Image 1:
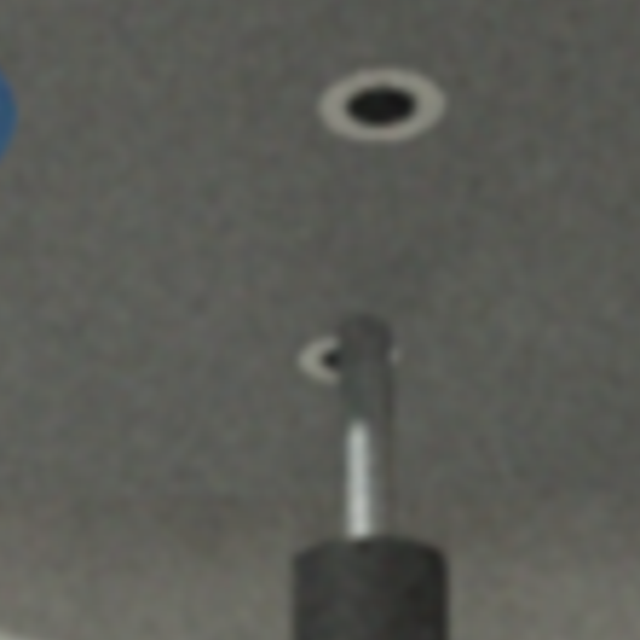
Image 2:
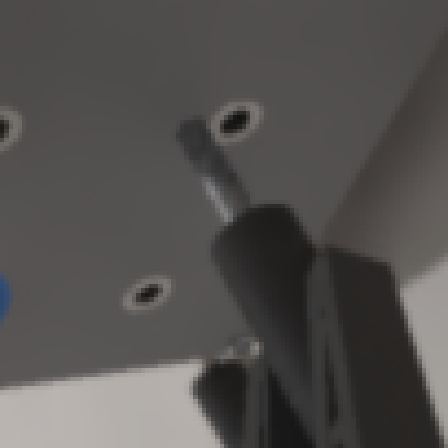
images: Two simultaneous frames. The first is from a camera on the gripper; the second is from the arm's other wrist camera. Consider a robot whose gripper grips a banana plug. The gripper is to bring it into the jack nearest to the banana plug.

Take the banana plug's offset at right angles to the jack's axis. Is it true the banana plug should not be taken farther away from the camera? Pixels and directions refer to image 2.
No

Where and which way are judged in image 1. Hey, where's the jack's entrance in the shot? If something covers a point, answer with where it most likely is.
[349, 359]

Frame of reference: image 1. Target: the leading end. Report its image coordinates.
[364, 325]

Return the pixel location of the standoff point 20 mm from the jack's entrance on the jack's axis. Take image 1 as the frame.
[354, 614]

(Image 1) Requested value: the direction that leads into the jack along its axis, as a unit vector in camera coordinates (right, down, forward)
[0.00, -0.96, 0.28]

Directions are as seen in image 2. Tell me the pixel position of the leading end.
[189, 126]

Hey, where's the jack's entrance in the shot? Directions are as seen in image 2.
[234, 122]

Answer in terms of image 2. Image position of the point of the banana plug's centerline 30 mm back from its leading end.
[300, 317]

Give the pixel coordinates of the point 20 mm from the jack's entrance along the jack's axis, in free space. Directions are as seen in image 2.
[306, 240]

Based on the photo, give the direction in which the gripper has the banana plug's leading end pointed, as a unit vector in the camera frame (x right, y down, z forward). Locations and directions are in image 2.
[-0.42, -0.77, 0.49]

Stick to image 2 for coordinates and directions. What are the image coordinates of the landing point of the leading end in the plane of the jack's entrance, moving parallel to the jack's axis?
[185, 120]

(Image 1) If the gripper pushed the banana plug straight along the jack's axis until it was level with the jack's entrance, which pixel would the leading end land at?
[364, 310]

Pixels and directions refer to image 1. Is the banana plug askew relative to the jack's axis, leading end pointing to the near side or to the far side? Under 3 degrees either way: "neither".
neither
